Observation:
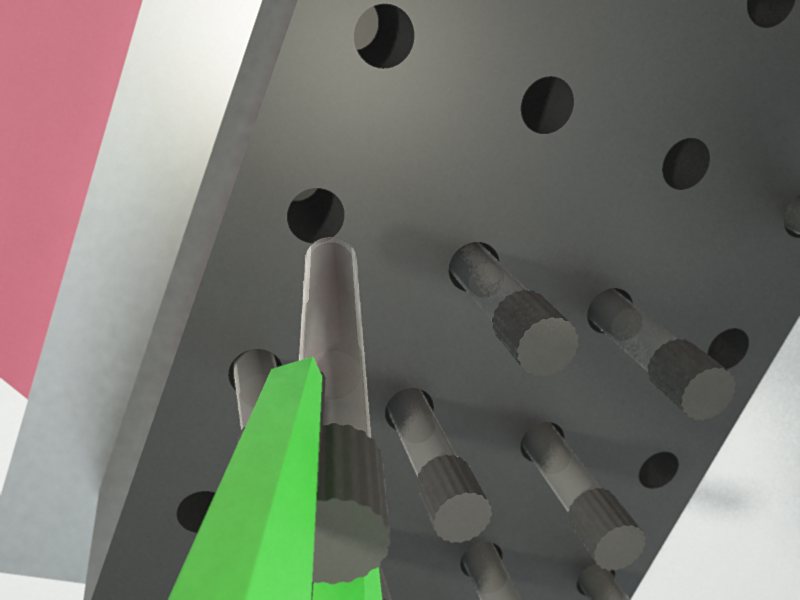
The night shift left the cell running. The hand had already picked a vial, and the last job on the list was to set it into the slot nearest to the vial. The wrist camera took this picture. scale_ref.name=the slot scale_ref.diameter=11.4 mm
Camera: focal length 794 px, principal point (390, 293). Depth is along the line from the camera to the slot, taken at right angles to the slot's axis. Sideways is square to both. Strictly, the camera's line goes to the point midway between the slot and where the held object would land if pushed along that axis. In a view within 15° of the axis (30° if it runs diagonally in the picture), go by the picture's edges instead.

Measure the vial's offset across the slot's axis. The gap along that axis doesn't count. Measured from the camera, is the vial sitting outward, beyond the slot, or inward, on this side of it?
Outward
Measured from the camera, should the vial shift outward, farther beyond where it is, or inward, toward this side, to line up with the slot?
Inward
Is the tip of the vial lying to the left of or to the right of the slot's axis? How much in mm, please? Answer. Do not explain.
1 mm left
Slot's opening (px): (316, 216)
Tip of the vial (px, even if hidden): (330, 258)
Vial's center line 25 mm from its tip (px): (331, 328)
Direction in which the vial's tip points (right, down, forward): [-0.07, -0.45, 0.89]
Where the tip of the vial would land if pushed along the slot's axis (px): (313, 223)
